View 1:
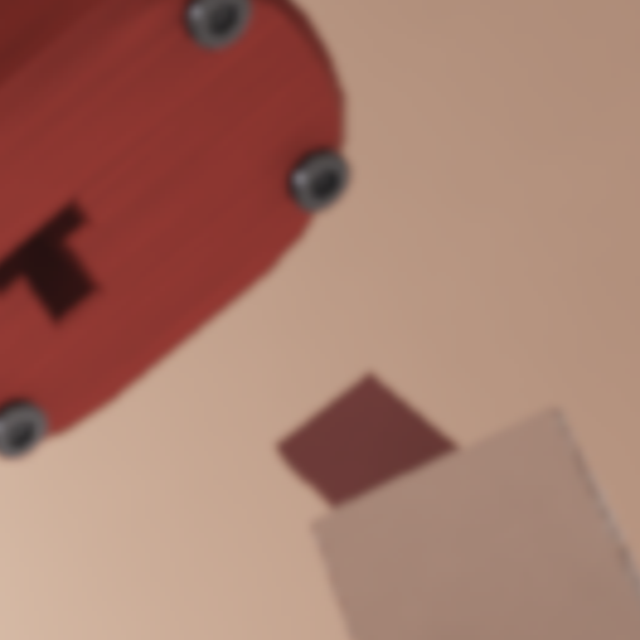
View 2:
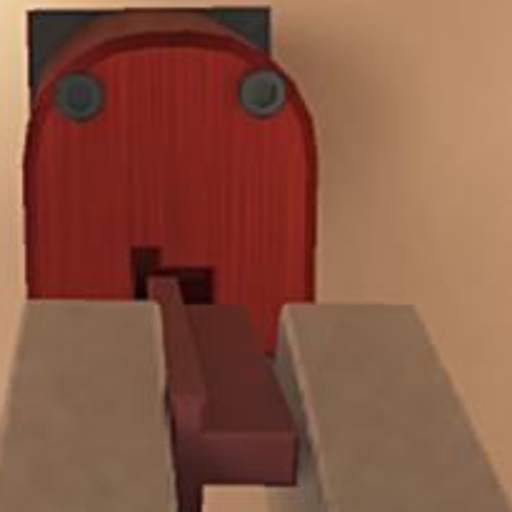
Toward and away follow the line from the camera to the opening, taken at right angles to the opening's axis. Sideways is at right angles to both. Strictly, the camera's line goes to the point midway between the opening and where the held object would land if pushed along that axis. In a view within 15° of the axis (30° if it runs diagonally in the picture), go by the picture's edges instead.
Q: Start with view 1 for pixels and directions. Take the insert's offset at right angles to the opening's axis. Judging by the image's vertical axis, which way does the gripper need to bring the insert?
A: Down

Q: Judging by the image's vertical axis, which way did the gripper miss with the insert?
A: Up

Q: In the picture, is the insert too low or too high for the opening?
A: It's too high in the picture.
